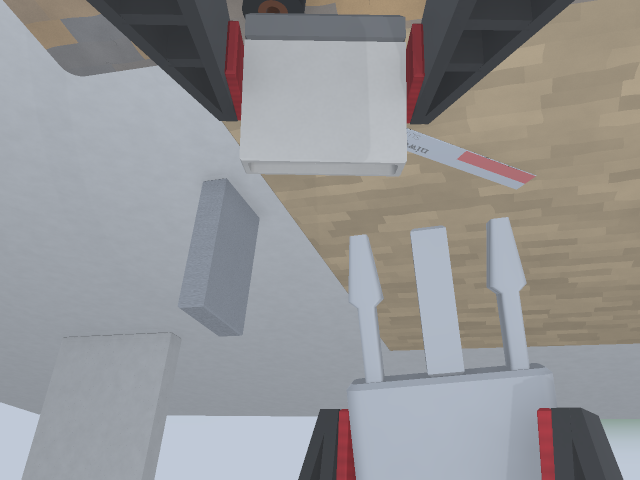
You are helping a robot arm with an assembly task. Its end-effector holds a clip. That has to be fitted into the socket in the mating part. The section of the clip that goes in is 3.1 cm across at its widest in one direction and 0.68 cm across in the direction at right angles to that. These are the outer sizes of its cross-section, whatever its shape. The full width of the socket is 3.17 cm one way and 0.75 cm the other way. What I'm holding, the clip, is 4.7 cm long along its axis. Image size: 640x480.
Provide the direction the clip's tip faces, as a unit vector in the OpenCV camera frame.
[-0.10, -0.99, 0.11]
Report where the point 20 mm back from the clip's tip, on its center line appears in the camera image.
[441, 340]
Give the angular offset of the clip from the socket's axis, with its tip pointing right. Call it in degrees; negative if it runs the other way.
-6.6
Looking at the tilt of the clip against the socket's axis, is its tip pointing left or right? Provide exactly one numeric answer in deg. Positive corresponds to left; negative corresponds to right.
6.6
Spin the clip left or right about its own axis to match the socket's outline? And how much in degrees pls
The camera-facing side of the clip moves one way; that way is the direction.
8.7 degrees right
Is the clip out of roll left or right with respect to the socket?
Left
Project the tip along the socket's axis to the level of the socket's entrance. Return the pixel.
[425, 142]
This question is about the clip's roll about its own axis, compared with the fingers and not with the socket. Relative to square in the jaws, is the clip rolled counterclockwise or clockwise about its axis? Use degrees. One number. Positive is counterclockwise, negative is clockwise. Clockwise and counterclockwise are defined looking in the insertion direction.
-25.8
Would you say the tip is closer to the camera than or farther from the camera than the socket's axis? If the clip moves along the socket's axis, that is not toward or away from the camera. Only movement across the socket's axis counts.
Closer
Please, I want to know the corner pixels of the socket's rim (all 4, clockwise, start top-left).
[247, 162], [399, 164], [394, 175], [251, 172]
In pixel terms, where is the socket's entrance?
[323, 168]
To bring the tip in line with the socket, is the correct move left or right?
Left
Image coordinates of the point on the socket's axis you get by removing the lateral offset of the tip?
[321, 243]
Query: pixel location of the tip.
[427, 229]
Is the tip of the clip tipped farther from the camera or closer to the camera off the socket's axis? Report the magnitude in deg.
4.5 degrees closer
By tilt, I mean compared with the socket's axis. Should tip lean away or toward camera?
away
